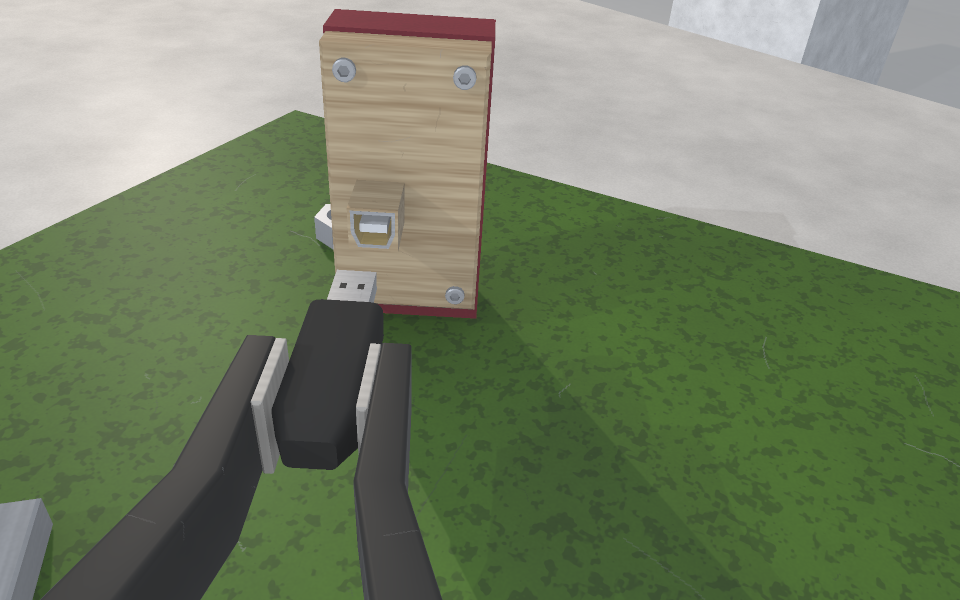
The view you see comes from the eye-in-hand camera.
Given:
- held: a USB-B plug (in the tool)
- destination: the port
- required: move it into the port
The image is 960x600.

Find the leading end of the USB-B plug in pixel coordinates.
[357, 284]
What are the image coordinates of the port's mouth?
[372, 230]
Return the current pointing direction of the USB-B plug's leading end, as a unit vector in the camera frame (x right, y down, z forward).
[0.02, -0.58, 0.81]
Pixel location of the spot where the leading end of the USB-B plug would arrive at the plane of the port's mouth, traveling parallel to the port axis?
[372, 230]
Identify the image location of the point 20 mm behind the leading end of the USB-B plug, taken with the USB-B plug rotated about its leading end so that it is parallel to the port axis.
[340, 346]
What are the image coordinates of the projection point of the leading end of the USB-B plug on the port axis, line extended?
[357, 284]
